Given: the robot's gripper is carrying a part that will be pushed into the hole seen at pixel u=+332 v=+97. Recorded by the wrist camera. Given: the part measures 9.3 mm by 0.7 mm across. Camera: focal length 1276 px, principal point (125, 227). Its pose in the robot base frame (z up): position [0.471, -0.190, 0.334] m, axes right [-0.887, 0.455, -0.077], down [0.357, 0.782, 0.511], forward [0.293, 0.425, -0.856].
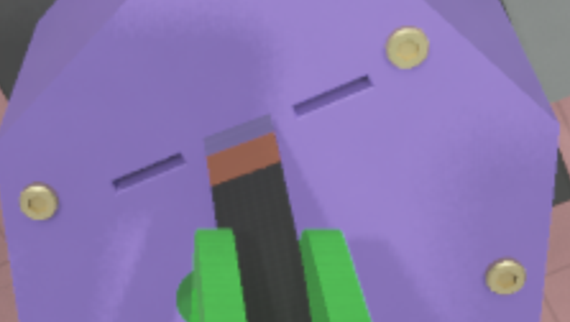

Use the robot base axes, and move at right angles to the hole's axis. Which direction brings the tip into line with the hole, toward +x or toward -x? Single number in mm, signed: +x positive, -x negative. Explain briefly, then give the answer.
Move to the right ≈ 12.4 mm, along [-0.94, 0.34, 0.00]
Move away from the viewer ≈ -2.8 mm, along [0.34, 0.94, 0.00]
x: 12.4 × -0.94 + -2.8 × 0.34 = -12.6 mm
=> -12.6

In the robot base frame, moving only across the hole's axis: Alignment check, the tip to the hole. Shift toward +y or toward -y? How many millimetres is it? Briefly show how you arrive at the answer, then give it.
Move to the right ≈ 12.4 mm, along [-0.94, 0.34, 0.00]
Move away from the viewer ≈ -2.8 mm, along [0.34, 0.94, 0.00]
y: 12.4 × 0.34 + -2.8 × 0.94 = 1.6 mm
=> +y, 1.6 mm

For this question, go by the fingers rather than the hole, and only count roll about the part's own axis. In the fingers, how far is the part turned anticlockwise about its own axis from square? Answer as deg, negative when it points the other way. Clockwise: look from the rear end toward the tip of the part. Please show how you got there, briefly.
Across its tip, its midline runs from (204, 139) to (271, 115)
Square in the fingers, that would run from (201, 128) to (272, 126)
So it's rolled about 24° anticlockwise
=> +24

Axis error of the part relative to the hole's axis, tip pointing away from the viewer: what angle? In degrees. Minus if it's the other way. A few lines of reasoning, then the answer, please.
If it were straight, the part would be seen about 26° from end-on
It's seen about 37° from end-on
Its rear end leans 37 - 26 = 11° away from the viewer, so its tip points toward the viewer
=> -11

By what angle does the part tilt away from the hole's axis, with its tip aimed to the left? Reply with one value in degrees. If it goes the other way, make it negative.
+5

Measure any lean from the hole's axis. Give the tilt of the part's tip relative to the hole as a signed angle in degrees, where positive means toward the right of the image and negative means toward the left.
-5°

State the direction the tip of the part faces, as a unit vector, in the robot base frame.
[0.02, -0.21, -0.98]

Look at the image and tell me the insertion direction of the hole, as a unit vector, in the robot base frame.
[0.00, 0.00, -1.00]

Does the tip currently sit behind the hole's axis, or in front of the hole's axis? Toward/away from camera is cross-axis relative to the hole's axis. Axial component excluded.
Behind

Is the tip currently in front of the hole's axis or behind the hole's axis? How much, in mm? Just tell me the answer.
Behind, 2.8 mm

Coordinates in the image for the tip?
(237, 127)

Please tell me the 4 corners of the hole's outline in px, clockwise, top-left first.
(292, 107), (367, 76), (372, 87), (297, 118)

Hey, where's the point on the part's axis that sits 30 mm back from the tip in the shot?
(265, 285)

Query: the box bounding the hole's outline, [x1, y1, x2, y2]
[292, 76, 372, 118]

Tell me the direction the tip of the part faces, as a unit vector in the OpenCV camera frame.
[-0.04, -0.65, 0.76]

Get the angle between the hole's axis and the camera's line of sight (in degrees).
25 deg

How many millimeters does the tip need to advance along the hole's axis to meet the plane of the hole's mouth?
0.9 mm

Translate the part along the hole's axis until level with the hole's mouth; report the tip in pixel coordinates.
(237, 124)
